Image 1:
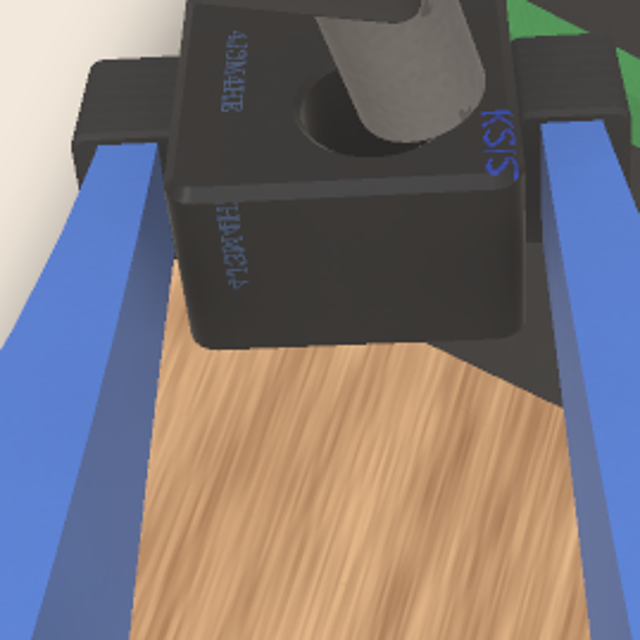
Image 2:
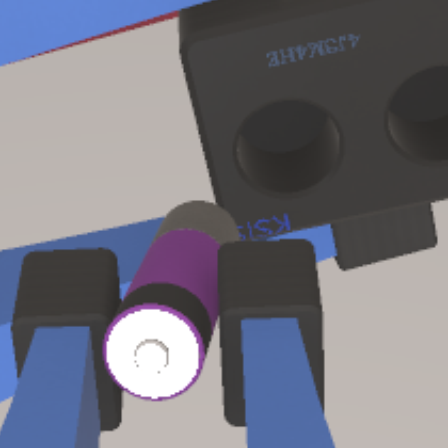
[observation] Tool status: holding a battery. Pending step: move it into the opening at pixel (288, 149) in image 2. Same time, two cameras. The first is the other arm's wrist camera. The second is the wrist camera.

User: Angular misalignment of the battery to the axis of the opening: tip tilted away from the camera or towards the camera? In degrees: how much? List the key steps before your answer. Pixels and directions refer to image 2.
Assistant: Tip at (199, 239)
30 mm back along its center line: (169, 311)
If it were straight, that would be at (206, 363)
The difference has a component of 51.8 px towards the camera
At about 7.73 px/mm, that's 51.8 / 7.73 = 6.7 mm
Its back end leans asin(6.7 / 30) = 13° that way, so its tip points away from the camera
=> away, 13°
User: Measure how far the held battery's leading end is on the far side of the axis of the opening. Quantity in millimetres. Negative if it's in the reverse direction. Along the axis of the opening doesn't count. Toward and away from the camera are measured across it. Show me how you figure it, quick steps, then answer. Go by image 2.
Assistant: Image 2: tip at (199, 239), opening at (288, 149)
Image 1: tip at (422, 95), opening at (374, 102)
Let g be the gap along the axis, d the offset away from image 2's camera, and s the offset to the right in image 2
s ≈ -12.9 mm
In image 2 it looks 9.1 mm out along the axis: 0.42 g + 0.91 d + 0.07 s = 9.1
In image 1 it looks 0.2 mm out along the axis: 0.77 g - 0.09 d + 0.64 s = 0.2
Solving: g = 11.6 mm, d = 5.6 mm
=> 5.6
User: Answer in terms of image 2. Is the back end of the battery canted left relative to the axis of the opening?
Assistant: yes
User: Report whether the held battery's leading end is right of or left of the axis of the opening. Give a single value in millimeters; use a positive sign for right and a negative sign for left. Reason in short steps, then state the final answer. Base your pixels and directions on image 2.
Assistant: Tip at (199, 239), opening at (288, 149)
Gap along the axis ≈ 11.7 mm
Pushed straight in, it lands at (196, 199)
Its miss has a component of 97.2 px left
Scale that way ≈ 7.53 px/mm
Offset = 97.2 / 7.53 = 12.9 mm
=> -12.9
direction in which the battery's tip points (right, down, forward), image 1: [0.32, 0.68, 0.66]
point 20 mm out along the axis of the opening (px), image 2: (301, 217)
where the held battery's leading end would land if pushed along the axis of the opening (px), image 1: (428, 202)
